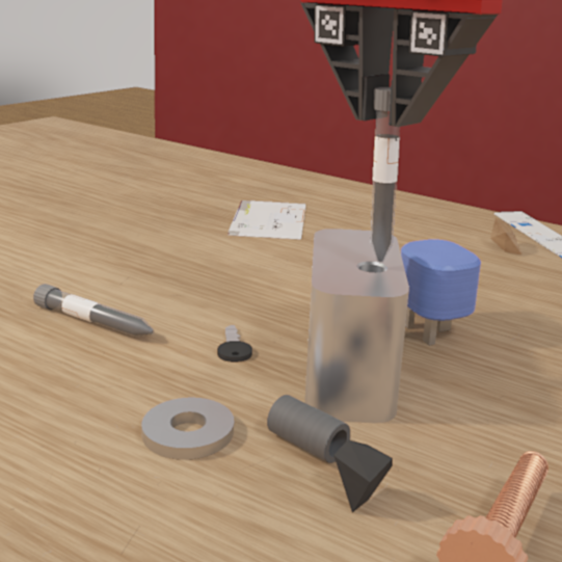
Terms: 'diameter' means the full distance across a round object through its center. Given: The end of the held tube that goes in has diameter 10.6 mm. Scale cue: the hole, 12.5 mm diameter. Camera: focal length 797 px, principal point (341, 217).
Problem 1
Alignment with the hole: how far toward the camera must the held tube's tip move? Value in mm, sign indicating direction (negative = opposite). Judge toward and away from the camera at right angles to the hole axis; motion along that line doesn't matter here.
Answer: -1.0
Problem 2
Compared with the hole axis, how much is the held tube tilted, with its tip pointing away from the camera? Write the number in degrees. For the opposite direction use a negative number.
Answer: -1
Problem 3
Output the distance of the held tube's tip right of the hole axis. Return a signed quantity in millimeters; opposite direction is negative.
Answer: 3.7
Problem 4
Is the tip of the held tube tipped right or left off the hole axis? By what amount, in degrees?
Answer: Right, 2°
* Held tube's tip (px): (380, 262)
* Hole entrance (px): (372, 267)
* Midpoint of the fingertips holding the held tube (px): (388, 121)
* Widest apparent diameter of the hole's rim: 27 px
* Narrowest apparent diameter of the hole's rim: 10 px
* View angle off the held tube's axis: 70°
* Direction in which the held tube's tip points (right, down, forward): [-0.04, 0.96, 0.29]
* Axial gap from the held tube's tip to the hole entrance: 2.9 mm
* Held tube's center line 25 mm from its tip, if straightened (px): (384, 211)
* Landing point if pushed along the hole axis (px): (379, 268)
